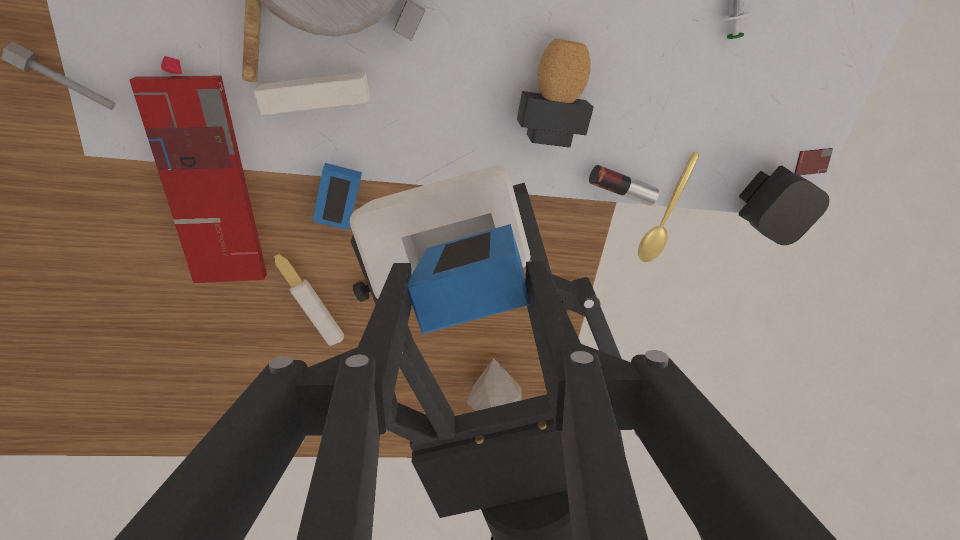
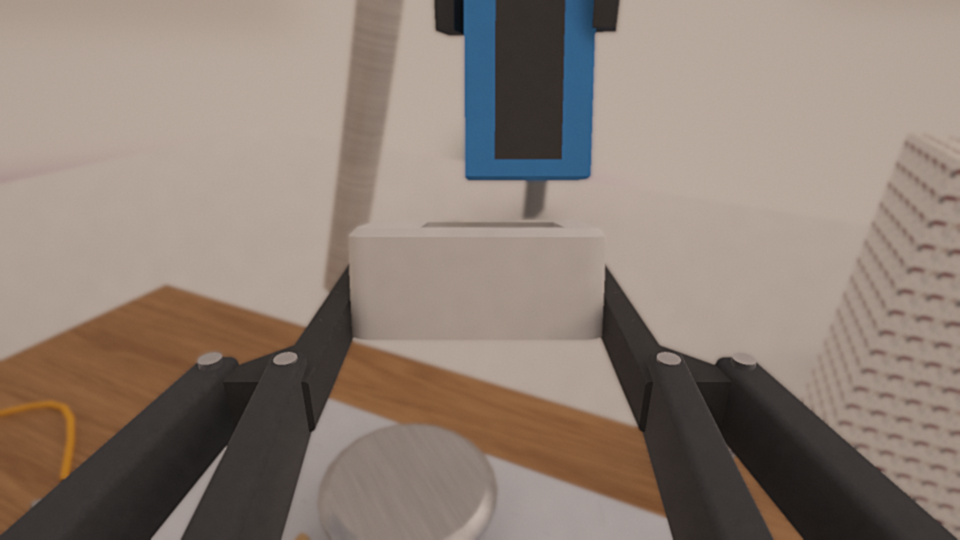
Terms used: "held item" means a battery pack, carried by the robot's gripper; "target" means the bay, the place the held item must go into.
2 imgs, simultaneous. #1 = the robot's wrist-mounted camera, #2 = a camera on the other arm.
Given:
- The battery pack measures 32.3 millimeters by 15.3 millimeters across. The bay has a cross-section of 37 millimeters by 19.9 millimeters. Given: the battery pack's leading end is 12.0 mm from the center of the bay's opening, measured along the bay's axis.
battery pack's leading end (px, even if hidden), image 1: [474, 254]
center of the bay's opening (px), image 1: [452, 249]
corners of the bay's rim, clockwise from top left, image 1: [401, 237], [491, 212], [504, 260], [416, 283]
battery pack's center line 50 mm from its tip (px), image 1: [468, 293]
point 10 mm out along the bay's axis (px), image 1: [451, 255]
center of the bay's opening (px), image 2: [491, 224]
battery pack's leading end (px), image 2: [524, 180]
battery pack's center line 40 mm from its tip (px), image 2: [526, 22]
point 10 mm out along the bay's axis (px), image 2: [491, 187]
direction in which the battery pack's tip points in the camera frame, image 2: [0.00, 0.99, 0.15]
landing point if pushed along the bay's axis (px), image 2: [524, 225]
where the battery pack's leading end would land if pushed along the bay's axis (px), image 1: [475, 247]
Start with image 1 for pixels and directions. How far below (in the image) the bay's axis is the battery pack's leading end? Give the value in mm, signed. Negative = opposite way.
-0.6
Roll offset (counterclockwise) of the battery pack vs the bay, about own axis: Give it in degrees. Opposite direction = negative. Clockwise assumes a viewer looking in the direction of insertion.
1
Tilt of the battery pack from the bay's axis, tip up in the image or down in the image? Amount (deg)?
down, 1°
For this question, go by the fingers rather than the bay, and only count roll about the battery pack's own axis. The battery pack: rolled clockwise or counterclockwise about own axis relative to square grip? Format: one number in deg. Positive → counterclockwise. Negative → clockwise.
16
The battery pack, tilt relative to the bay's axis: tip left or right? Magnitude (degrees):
0°
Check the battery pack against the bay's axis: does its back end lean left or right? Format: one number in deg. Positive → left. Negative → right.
0
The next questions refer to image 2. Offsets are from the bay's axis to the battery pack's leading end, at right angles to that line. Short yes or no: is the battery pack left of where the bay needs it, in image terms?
No
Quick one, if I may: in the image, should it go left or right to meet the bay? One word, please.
left
